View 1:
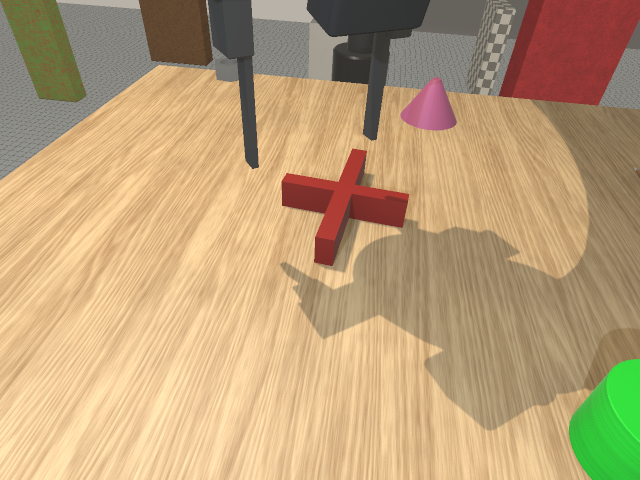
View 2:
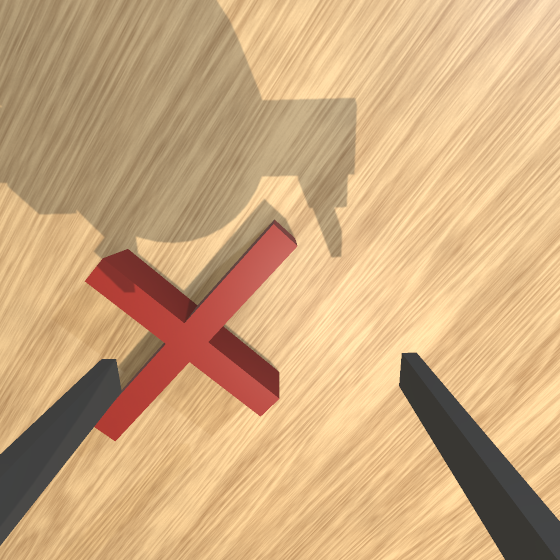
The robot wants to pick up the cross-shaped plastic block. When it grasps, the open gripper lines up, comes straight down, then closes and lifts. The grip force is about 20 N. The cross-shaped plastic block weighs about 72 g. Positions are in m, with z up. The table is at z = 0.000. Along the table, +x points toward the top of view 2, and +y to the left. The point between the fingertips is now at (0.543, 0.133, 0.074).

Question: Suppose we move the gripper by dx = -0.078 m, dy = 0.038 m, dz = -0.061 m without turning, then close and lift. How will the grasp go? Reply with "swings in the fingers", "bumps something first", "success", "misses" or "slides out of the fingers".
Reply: misses
